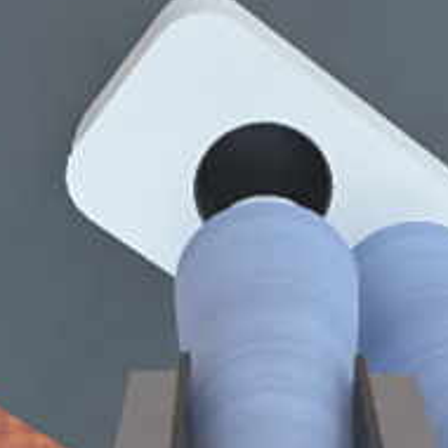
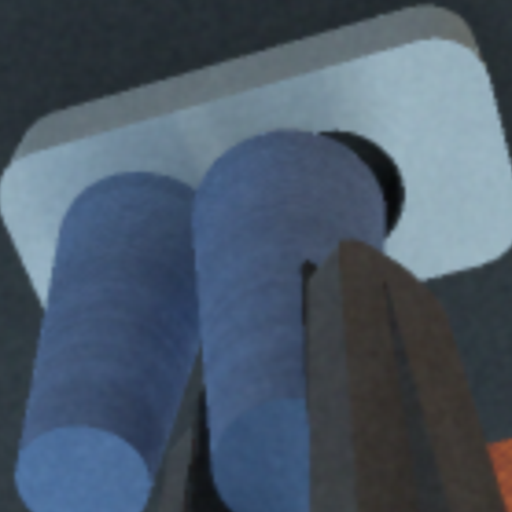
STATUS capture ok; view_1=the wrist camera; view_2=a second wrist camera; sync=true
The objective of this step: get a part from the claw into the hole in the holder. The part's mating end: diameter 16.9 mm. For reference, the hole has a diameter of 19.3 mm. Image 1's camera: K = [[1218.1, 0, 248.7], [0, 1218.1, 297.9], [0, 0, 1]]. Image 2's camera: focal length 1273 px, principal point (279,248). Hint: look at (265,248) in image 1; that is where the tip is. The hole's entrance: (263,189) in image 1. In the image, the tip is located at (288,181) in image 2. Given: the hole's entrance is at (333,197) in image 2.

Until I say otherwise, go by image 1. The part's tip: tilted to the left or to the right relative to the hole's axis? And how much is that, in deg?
2.5° right
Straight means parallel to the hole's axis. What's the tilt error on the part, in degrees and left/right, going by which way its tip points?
2.5° right
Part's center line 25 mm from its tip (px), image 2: (289,257)
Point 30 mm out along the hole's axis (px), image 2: (336,298)
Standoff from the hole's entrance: 4.2 mm
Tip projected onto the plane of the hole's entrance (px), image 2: (288,169)
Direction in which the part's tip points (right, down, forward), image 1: [0.00, -0.42, 0.91]
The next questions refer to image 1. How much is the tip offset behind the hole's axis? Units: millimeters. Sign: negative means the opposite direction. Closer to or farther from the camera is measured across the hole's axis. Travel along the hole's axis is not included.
7.6
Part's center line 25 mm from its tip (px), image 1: (267,323)
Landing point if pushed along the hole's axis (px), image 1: (263,238)
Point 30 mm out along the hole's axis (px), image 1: (276,270)
